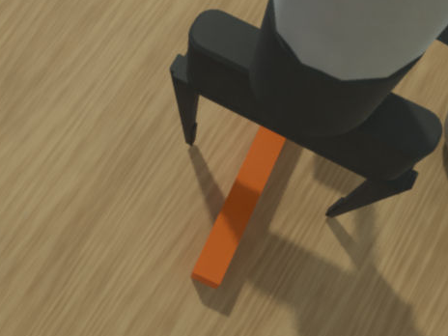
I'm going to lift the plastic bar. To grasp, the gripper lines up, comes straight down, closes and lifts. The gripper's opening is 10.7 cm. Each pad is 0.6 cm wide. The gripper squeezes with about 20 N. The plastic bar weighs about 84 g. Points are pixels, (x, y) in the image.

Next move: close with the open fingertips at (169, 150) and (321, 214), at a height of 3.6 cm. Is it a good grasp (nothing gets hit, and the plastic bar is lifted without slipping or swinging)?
No
